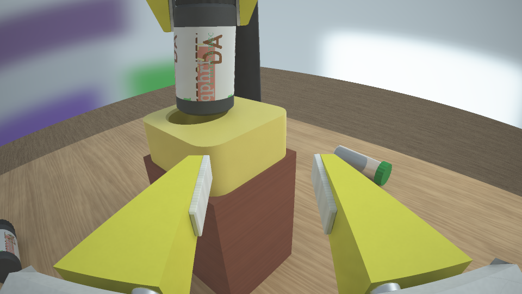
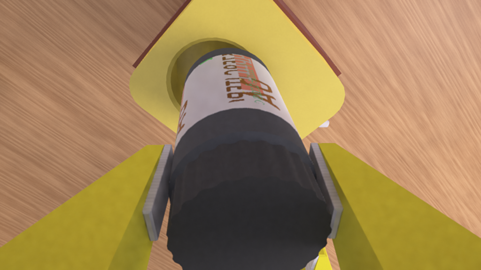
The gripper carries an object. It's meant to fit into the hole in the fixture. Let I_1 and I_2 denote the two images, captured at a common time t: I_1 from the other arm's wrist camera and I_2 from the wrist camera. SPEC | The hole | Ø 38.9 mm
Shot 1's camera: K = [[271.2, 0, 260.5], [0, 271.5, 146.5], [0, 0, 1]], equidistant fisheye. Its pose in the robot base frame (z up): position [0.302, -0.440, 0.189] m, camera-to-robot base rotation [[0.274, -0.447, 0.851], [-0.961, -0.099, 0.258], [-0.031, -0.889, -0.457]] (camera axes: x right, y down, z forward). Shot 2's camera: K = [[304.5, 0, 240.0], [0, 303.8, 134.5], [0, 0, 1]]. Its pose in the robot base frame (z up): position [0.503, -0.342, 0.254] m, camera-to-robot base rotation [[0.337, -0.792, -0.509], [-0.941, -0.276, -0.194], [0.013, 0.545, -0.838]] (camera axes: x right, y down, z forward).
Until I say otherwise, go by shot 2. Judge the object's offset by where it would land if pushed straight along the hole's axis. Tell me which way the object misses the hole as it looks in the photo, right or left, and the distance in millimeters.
Right, 6 millimeters
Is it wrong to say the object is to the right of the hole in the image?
No
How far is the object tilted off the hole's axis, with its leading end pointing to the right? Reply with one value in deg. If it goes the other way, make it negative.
-5
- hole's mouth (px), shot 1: [196, 112]
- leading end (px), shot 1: [205, 107]
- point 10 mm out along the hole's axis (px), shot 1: [195, 97]
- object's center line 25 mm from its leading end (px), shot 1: [204, 69]
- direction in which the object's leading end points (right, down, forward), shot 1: [-0.05, 0.89, 0.45]
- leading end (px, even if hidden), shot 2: [228, 89]
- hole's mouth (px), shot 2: [215, 86]
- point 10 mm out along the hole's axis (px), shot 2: [213, 96]
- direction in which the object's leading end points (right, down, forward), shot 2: [-0.09, -0.54, 0.84]
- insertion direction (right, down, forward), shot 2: [-0.01, -0.54, 0.84]
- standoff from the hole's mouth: 3 mm
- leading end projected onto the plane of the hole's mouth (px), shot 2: [228, 86]
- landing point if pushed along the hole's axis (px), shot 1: [205, 111]
